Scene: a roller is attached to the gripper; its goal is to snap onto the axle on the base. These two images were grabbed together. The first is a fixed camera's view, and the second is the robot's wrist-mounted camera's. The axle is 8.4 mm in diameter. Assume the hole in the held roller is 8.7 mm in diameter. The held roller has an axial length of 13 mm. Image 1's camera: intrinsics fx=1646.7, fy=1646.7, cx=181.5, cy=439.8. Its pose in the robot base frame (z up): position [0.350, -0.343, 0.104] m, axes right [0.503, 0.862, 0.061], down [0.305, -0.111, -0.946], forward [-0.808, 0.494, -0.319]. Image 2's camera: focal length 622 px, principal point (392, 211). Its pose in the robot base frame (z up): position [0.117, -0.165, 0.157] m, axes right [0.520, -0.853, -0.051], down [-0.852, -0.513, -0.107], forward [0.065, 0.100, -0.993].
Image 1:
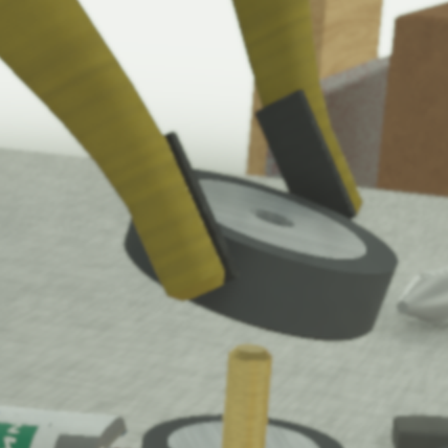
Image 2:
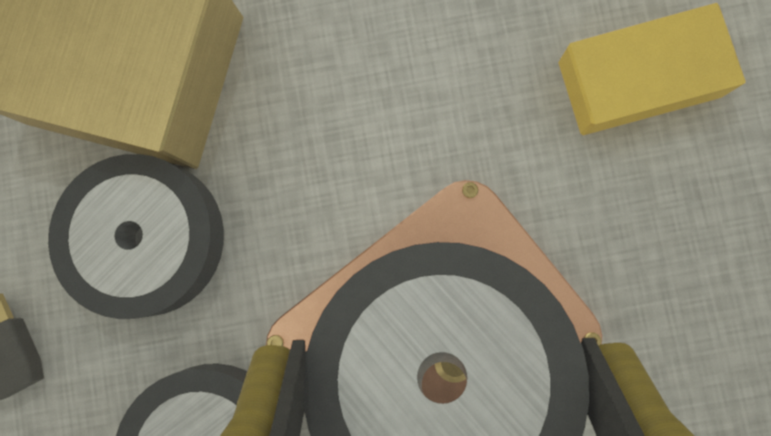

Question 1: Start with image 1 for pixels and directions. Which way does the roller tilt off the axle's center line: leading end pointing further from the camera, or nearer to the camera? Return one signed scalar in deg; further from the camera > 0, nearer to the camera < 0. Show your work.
If it were straight, the roller would be seen about 77° from end-on
It's seen about 74° from end-on
Its tail end leans 77 - 74 = 3° nearer to the camera, so its leading end points further from the camera
=> 3

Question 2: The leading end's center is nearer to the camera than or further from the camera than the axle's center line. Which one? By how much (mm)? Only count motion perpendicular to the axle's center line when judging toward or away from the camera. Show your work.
Leading end at (248, 285), axle at (250, 348)
Gap along the axis ≈ 10.9 mm
Pushed straight on, it lands at (243, 342)
Its miss has a component of 4.8 px further from the camera
Scale that way ≈ 1.41 px/mm
Offset = 4.8 / 1.41 = 3.4 mm
=> further, 3.4 mm

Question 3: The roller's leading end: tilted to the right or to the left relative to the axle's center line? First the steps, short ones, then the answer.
Leading end at (248, 285)
10 mm back along its center line: (265, 235)
If it were straight, that would be at (252, 231)
The difference has a component of 13.7 px to the right
At about 5.49 px/mm, that's 13.7 / 5.49 = 2.5 mm
Its tail end leans asin(2.5 / 10) = 14° that way, so its leading end points to the left
=> left

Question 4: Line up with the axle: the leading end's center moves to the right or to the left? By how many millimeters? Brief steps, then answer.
Leading end at (248, 285), axle at (250, 348)
Gap along the axis ≈ 10.9 mm
Pushed straight on, it lands at (243, 342)
Its miss has a component of 7.4 px to the left
Scale that way ≈ 5.39 px/mm
Offset = 7.4 / 5.39 = 1.4 mm
=> right, 1.4 mm
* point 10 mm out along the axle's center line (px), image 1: (255, 295)
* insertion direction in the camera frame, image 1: [-0.06, 0.95, 0.32]
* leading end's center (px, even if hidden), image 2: (444, 384)
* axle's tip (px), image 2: (454, 363)
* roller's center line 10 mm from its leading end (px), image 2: (442, 379)
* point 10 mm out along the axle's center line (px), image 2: (457, 369)
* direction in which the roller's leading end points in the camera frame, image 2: [0.10, 0.35, 0.93]
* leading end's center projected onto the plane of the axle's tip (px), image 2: (442, 376)

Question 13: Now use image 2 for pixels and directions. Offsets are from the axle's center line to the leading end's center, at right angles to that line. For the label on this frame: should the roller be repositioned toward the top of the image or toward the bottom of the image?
Top

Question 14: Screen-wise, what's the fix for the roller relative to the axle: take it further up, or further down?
Take it further up on the screen.
